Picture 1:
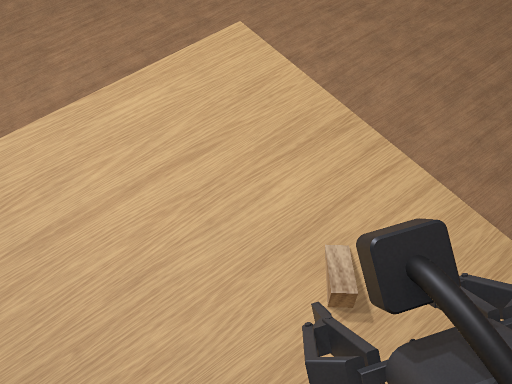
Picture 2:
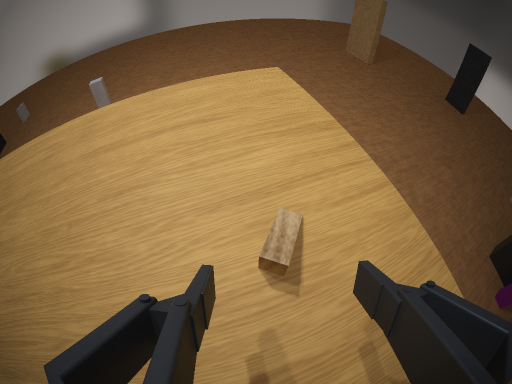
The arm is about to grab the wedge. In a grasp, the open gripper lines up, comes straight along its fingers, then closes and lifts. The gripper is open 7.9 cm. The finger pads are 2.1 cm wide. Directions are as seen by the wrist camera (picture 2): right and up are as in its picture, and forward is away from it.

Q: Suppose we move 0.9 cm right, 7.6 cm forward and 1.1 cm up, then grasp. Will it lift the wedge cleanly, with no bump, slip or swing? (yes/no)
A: yes
